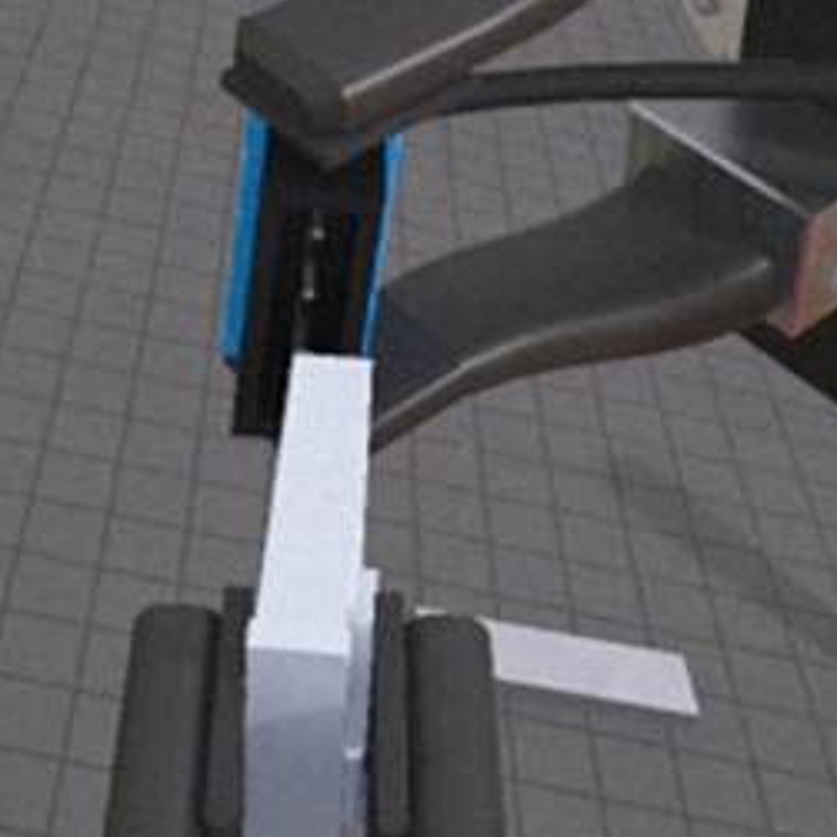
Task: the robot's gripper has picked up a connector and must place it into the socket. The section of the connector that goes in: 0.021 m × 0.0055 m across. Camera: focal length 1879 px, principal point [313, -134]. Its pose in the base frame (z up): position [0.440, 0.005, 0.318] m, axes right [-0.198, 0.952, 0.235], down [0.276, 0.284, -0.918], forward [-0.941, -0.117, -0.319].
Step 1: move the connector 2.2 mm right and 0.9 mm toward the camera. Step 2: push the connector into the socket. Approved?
Not yet. That move goes the wrong way. Tilt the connector's tail end 3 degrees right, pivoting on its leading end. Roll it 5 degrees clockwise, as seen from its tail end. Shift the connector 2.2 mm left and 0.9 mm toward the camera. Then guide it straight in.
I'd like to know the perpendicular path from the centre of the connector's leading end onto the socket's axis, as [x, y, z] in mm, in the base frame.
[0.5, -2.3, 0.4]
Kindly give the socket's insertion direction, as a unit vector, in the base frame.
[-0.98, -0.20, 0.09]
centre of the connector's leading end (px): [329, 467]
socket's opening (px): [306, 320]
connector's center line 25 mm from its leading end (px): [297, 752]
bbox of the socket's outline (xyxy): [254, 206, 360, 428]
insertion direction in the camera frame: [0.03, -0.41, 0.91]
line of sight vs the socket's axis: 38 degrees
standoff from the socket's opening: 16.0 mm
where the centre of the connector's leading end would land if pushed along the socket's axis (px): [332, 330]
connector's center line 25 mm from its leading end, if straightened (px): [321, 750]
